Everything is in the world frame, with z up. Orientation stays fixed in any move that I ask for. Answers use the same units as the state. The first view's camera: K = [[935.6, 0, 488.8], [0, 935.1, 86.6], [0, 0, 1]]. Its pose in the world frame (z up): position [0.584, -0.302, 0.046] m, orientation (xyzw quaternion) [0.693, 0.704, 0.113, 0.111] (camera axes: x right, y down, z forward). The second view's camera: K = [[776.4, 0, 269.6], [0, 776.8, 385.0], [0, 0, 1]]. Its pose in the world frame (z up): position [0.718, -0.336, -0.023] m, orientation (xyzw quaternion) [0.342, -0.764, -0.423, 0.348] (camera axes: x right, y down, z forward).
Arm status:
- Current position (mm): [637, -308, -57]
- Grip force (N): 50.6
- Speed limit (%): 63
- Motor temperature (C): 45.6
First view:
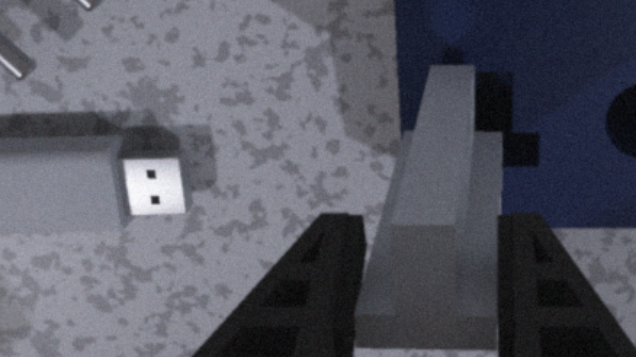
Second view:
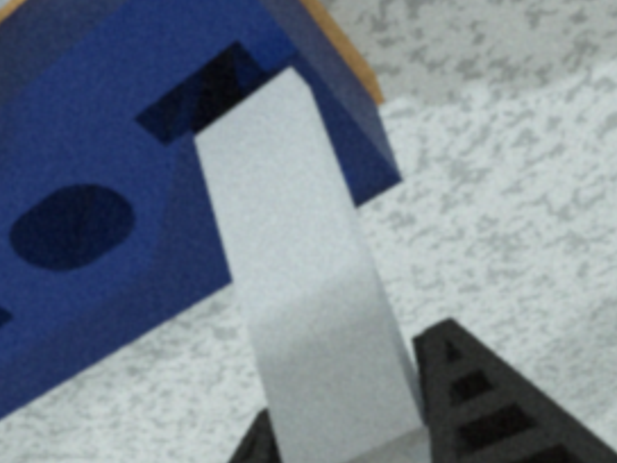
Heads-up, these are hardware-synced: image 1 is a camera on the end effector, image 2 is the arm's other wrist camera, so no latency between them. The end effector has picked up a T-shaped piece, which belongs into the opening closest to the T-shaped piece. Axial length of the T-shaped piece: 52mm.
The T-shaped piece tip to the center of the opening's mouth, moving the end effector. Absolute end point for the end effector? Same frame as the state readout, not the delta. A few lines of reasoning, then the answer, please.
Now at [637, -308, -57]
Move by [3, 5, -4]
x: 637 + 3 = 640
y: -308 + 5 = -303
z: -57 - 4 = -61
Answer: [640, -303, -61]

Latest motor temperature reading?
45.6 C

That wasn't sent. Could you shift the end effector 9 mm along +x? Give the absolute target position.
[646, -308, -57]
